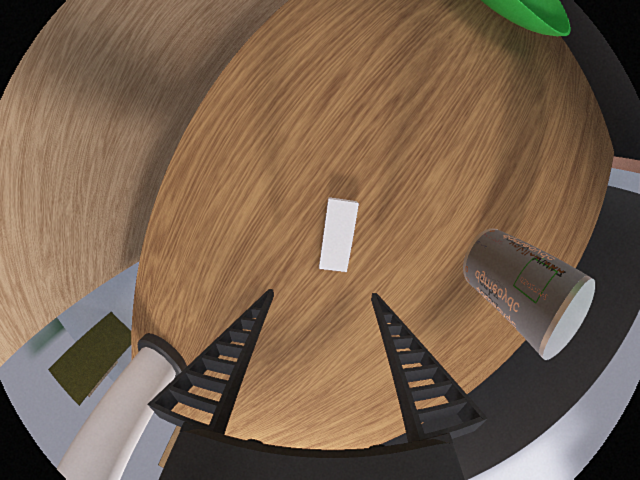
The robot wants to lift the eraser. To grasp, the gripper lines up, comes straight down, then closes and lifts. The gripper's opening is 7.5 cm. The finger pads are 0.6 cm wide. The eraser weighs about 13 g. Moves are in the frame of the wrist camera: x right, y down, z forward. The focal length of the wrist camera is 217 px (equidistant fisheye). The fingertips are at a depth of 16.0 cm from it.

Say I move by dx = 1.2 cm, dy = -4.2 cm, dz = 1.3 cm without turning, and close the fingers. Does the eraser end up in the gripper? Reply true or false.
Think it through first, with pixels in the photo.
Open fingertips: (290, 237) and (382, 241)
Their height above the table: 0.8 cm
Way in: clear.
The fingers overlap it by 0.4 cm from their tips.
Width at the pads: 2.2 cm
Once gripped, the pads press on it about 5° from head-on.
Weight: about 13 g
Center of mass: (337, 235), 0.3 cm horizontally from the middle of where it's gripped
The pads can hold that.
Answer: true

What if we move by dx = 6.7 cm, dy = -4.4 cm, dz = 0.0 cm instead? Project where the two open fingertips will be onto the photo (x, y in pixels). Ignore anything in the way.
(361, 236) and (447, 239)

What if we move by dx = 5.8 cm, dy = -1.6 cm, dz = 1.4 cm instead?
(347, 270) and (430, 271)

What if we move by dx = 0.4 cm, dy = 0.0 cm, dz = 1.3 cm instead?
(282, 289) and (372, 292)

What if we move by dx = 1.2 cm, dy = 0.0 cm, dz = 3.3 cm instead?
(294, 284) and (376, 286)

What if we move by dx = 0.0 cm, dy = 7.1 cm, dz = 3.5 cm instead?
(284, 351) and (359, 353)
